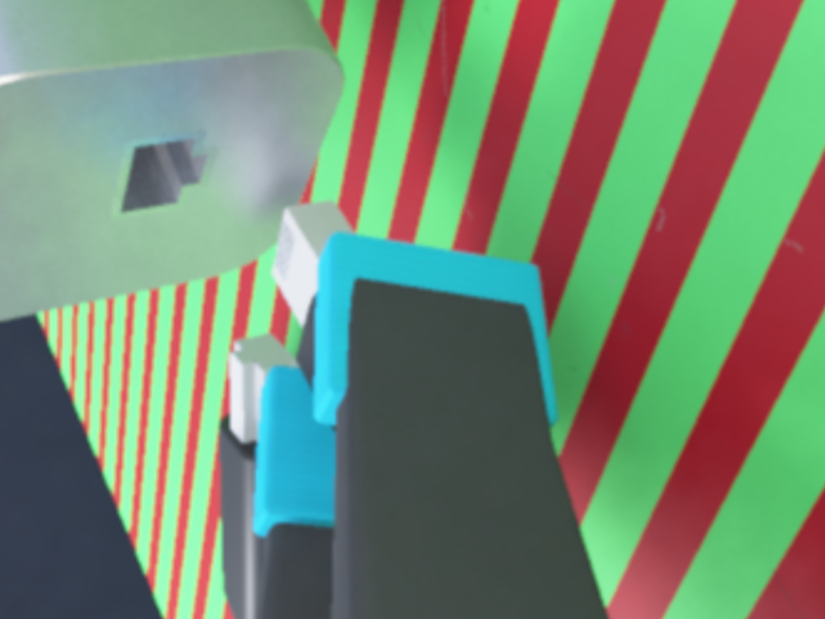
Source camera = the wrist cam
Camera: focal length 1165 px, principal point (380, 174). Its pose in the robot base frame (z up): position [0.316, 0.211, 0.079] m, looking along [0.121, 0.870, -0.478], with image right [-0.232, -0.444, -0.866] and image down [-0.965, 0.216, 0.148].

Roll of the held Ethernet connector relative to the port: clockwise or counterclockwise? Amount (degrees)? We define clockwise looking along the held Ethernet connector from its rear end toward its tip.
0°
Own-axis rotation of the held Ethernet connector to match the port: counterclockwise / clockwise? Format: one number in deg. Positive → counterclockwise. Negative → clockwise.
0
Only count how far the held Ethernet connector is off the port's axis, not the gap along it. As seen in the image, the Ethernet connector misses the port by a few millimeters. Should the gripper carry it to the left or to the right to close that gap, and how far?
To the left, 13.1 mm
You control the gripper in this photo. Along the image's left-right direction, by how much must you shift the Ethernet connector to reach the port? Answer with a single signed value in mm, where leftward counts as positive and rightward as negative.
+13.1 mm
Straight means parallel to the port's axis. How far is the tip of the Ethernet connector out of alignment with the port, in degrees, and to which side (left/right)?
4 degrees, left
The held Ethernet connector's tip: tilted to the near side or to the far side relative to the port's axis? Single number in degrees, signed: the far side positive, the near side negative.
11
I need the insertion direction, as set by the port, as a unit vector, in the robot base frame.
[0.90, 0.45, 0.00]
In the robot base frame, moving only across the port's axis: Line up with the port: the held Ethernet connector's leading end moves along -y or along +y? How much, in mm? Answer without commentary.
-y, 12.1 mm
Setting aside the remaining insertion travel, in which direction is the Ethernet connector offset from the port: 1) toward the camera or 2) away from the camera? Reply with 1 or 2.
2
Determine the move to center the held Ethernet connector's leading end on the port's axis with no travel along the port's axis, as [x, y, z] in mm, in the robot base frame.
[6.0, -12.1, 20.8]
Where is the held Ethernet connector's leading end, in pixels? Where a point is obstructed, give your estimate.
(301, 235)
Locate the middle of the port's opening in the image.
(157, 176)
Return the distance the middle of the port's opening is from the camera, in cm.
13.6 cm
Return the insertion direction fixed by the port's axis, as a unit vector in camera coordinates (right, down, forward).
[-0.41, -0.77, 0.50]
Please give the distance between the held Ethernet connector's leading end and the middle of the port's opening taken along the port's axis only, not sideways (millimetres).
3.2 mm
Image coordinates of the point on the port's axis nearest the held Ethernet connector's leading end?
(165, 197)
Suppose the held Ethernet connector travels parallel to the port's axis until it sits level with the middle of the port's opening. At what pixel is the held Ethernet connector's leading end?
(292, 216)
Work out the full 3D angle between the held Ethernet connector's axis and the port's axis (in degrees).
12°
